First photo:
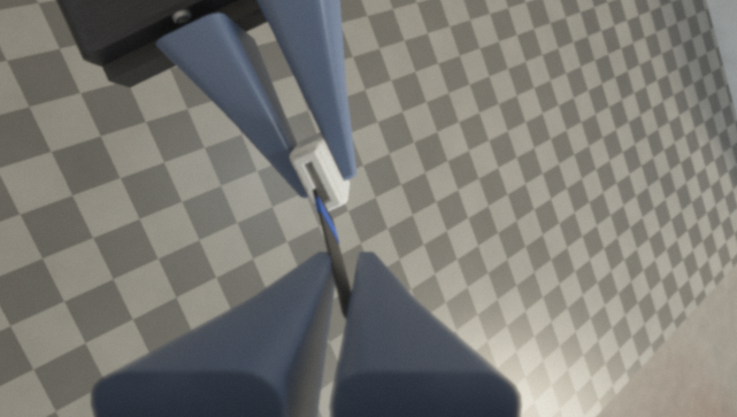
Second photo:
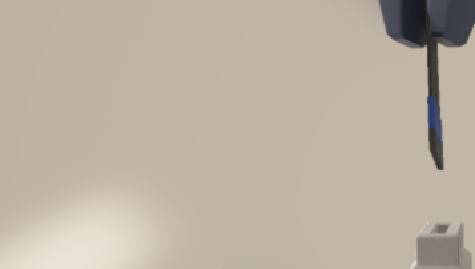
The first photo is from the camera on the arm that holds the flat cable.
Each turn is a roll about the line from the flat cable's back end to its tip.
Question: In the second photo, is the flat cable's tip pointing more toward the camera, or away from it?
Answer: Toward

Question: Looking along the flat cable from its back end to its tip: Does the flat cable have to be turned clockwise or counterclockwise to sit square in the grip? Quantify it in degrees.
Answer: 19.4° clockwise

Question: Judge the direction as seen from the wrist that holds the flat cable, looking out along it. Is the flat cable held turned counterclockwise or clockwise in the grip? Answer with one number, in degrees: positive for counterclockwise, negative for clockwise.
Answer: +19.4

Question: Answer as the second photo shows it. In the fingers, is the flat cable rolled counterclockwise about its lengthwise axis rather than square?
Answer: No

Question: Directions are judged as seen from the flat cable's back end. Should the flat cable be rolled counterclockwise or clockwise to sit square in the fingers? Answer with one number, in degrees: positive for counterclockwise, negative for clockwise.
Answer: -19.4
